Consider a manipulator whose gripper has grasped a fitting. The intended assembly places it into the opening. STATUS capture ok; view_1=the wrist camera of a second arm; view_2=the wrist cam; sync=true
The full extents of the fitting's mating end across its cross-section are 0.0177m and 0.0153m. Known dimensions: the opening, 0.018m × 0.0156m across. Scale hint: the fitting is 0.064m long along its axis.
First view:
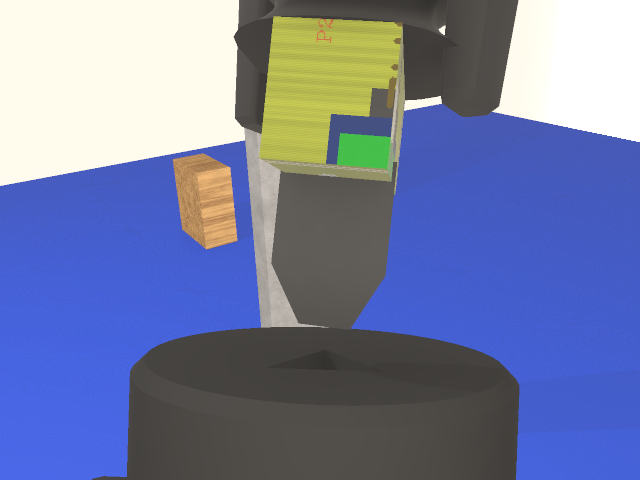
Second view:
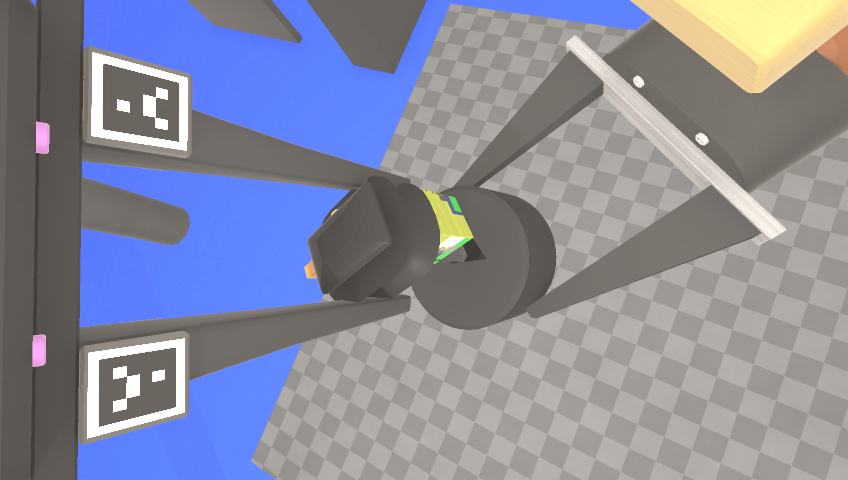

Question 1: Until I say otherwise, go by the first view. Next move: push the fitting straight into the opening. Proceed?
Not yet. Tilt the fitting's rear end 4 degrees left, pivoting on its tip. Roll it 8 degrees counterclockwise, as seen from its rear end. Then push it straight in.
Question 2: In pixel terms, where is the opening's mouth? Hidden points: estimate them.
(325, 362)
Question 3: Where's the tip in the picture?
(326, 324)
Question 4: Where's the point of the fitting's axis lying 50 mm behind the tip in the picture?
(357, 14)
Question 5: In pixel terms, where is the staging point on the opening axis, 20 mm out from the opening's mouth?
(329, 238)
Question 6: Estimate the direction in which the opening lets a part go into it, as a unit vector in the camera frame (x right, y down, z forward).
[-0.03, 1.00, 0.01]
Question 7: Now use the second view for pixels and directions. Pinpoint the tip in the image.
(459, 249)
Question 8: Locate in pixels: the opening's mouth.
(466, 249)
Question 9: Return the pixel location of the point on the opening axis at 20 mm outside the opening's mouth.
(440, 249)
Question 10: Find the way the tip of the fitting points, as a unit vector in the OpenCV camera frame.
[0.64, 0.06, 0.76]
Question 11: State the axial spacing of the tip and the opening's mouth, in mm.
6.1 mm
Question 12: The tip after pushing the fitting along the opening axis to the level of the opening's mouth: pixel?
(466, 249)
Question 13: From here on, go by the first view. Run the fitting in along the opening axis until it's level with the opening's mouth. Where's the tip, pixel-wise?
(324, 362)
